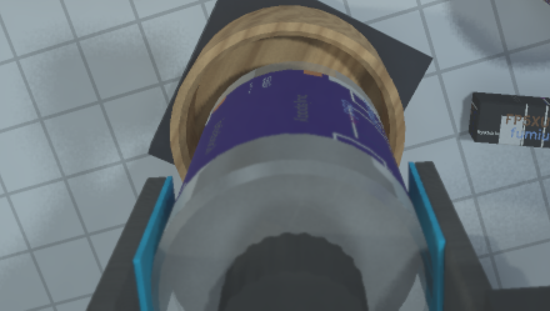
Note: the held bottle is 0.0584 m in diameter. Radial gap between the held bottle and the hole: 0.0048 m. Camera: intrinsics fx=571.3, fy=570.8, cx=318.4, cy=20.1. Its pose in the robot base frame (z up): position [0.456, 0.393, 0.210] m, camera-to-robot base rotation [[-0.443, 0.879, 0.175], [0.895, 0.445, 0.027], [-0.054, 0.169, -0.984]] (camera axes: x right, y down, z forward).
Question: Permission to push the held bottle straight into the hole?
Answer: Yes. It's lined up and straight, so slide it straight in.
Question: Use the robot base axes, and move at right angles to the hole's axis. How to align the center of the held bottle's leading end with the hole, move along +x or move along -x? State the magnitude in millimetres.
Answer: 0.8 mm -x
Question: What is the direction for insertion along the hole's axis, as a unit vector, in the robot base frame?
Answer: [0.00, -0.11, -0.99]
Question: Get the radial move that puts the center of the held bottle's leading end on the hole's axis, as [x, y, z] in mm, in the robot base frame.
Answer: [-0.8, -2.5, 0.3]
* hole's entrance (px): (288, 136)
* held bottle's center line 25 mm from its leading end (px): (294, 183)
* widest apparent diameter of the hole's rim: 206 px
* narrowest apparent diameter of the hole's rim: 191 px
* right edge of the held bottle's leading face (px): (377, 145)
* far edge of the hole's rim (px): (287, 228)
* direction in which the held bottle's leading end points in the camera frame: [-0.04, -0.21, 0.98]
